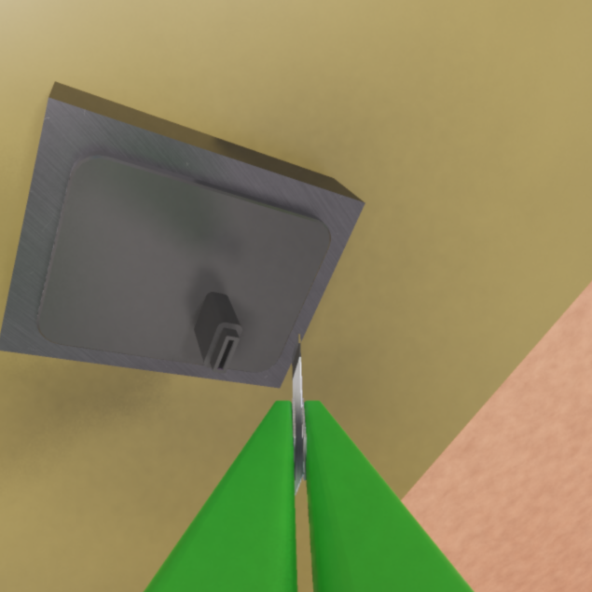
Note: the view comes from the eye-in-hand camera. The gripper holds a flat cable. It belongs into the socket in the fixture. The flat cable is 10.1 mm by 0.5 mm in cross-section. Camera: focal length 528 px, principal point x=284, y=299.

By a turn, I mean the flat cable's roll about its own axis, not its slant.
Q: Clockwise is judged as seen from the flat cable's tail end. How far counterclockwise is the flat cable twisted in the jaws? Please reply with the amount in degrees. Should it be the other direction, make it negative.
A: -12

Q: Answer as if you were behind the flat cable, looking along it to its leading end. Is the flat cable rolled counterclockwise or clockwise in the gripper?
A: clockwise

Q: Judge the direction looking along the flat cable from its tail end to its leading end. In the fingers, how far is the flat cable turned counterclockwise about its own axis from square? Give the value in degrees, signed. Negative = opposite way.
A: -12

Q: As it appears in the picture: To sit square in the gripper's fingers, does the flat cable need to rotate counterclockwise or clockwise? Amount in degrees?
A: 12° counterclockwise
